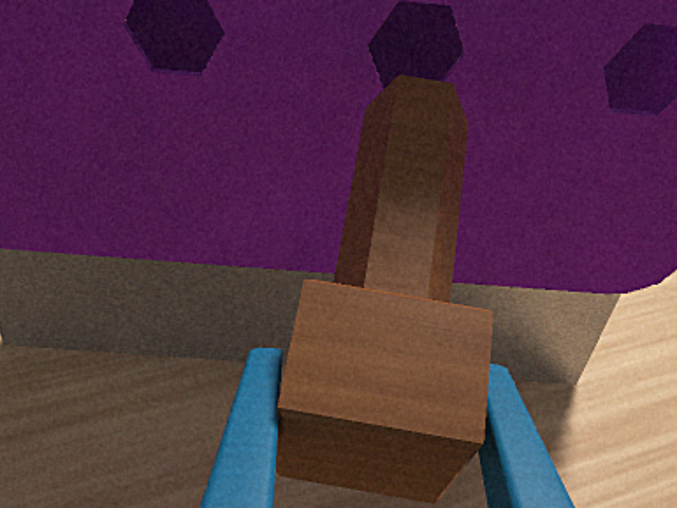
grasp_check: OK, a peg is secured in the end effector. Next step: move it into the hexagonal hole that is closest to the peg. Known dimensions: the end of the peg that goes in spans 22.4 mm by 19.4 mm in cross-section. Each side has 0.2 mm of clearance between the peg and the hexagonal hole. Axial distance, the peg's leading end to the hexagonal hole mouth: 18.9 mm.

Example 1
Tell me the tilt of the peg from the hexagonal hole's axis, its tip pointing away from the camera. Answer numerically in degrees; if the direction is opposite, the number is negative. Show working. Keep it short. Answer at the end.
Tip at [417, 112]
50 mm back along its center line: [389, 307]
If it were straight, that would be at [445, 240]
The difference has a component of 62.2 px away from the camera
At about 4.61 px/mm, that's 62.2 / 4.61 = 13.5 mm
Its rear end leans asin(13.5 / 50) = 16° that way, so its tip points towards the camera
Answer: -16

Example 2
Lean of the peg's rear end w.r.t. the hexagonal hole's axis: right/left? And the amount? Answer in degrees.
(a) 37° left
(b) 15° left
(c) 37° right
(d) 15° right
b

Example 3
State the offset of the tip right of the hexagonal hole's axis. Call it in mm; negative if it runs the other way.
-2.6

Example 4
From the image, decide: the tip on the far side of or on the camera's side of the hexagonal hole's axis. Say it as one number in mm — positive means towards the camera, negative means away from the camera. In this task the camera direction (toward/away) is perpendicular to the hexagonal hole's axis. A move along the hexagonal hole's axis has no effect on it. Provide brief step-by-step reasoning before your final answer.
Tip at [417, 112], hexagonal hole at [416, 50]
Gap along the axis ≈ 18.9 mm
Pushed straight in, it lands at [410, 77]
Its miss has a component of 23.4 px away from the camera
Scale that way ≈ 4.39 px/mm
Offset = 23.4 / 4.39 = 5.3 mm
Answer: -5.3
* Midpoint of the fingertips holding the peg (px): [376, 367]
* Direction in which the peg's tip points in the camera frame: [0.17, -0.90, 0.39]
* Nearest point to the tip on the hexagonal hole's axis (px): [424, 84]
